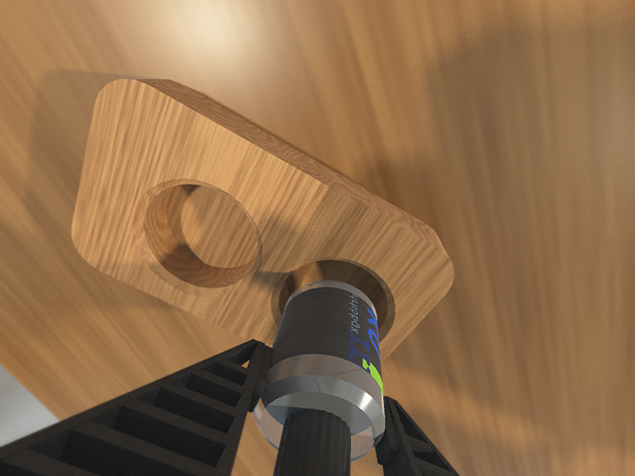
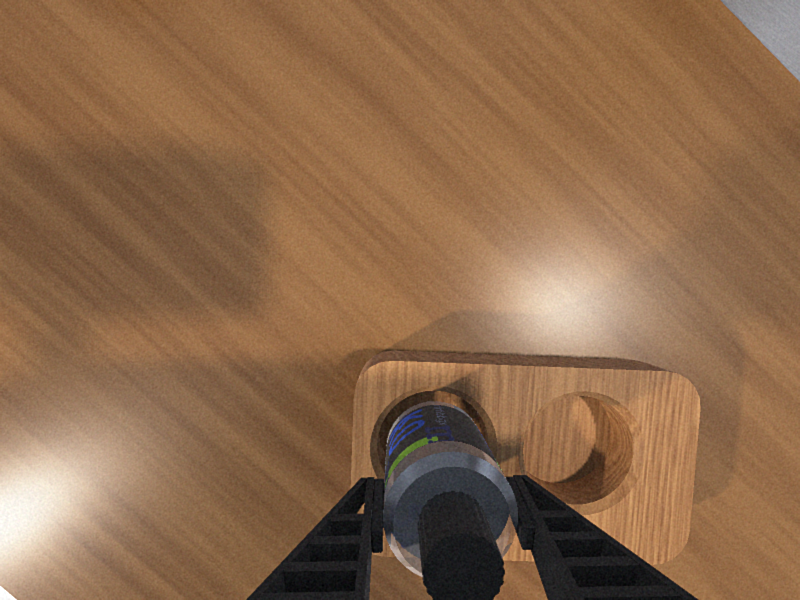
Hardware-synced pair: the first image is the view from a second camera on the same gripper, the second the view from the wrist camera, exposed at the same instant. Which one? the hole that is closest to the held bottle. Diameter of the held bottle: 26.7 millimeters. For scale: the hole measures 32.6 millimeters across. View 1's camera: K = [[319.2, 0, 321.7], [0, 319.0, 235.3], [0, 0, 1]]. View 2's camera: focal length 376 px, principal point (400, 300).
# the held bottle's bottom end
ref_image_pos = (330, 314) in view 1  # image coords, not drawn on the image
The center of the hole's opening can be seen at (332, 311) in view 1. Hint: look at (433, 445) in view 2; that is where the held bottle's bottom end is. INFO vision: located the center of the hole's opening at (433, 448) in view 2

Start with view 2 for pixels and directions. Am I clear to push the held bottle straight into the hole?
Yes. It's lined up and straight, so push it straight in.
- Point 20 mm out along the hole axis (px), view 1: (326, 365)
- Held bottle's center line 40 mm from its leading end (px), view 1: (313, 459)
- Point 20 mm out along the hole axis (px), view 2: (442, 487)
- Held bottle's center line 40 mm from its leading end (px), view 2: (456, 542)
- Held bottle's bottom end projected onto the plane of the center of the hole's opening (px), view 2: (433, 444)
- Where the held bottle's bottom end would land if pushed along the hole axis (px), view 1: (330, 313)
